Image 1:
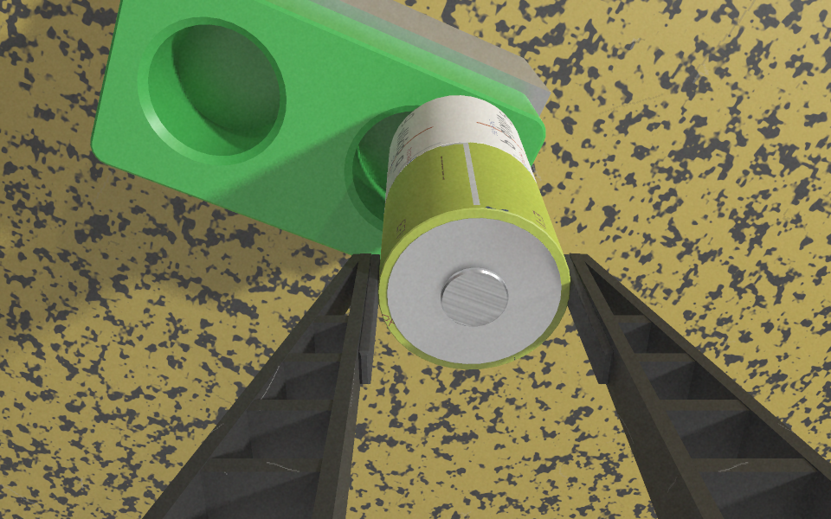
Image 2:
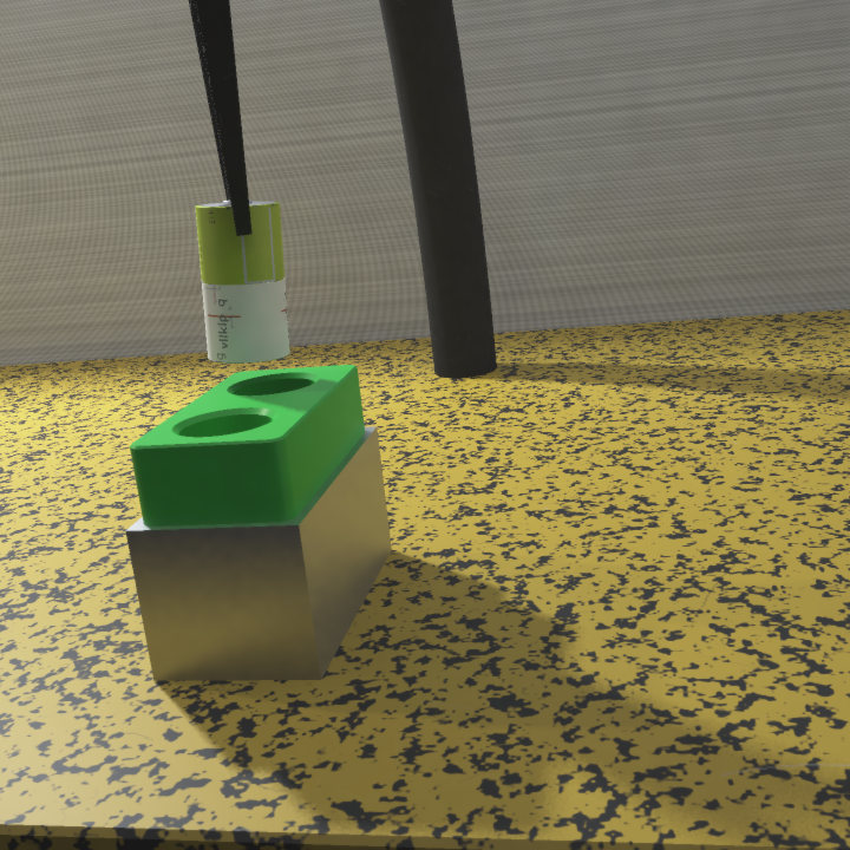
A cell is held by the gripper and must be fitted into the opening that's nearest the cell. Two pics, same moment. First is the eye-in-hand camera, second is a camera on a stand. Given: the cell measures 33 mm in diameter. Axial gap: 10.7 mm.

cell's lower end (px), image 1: (455, 160)
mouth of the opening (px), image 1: (414, 175)
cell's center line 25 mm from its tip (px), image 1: (461, 204)
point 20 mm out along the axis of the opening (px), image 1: (414, 202)
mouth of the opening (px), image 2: (273, 383)
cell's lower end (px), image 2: (249, 356)
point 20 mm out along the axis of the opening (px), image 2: (266, 335)
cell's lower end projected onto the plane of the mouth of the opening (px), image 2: (253, 381)
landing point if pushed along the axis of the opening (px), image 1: (453, 147)
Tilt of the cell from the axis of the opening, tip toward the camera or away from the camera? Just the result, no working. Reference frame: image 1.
toward
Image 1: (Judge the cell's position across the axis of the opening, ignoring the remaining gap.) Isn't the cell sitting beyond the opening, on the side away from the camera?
No
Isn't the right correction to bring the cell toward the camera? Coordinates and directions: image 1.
No
